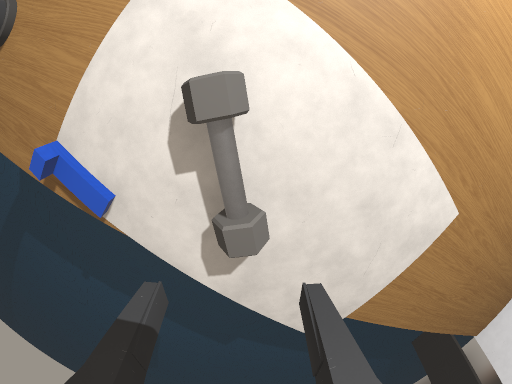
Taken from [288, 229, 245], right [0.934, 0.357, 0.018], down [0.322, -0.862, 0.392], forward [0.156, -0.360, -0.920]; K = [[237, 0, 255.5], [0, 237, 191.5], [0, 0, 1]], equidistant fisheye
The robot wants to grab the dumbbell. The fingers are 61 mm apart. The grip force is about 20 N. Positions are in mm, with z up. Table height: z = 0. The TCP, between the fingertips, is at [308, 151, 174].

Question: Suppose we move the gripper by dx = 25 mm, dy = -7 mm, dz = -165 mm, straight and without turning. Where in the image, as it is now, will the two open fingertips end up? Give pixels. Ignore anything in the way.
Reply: [233, 187] and [290, 186]

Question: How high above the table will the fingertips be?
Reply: 9 mm

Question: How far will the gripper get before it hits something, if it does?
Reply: About 139 mm

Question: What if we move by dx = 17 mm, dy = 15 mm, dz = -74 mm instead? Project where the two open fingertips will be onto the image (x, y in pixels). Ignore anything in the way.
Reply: [224, 205] and [312, 204]

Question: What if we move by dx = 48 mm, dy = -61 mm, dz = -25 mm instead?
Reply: [229, 335] and [313, 332]
